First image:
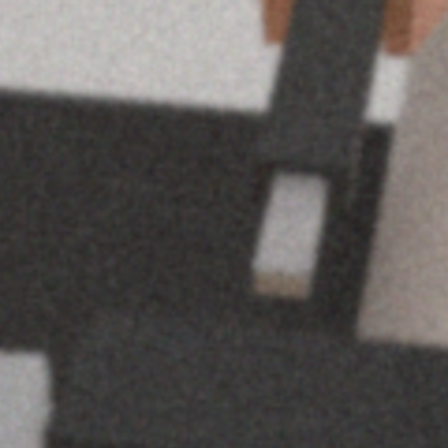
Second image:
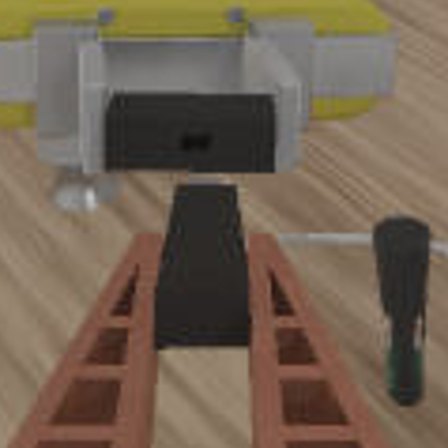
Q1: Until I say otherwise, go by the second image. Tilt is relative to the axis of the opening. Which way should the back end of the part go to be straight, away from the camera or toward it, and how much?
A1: Away from the camera, 8 degrees.
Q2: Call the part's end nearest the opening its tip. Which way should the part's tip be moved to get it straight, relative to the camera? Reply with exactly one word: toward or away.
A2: toward
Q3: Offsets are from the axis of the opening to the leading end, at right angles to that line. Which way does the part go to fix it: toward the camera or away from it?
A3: Toward the camera, 2 mm.
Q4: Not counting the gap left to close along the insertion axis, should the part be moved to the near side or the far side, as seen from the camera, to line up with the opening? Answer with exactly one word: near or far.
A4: near
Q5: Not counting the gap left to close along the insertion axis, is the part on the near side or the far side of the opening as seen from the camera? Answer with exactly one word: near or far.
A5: far
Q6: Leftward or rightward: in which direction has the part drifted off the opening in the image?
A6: Rightward
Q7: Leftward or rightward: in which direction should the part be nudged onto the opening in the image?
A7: Leftward
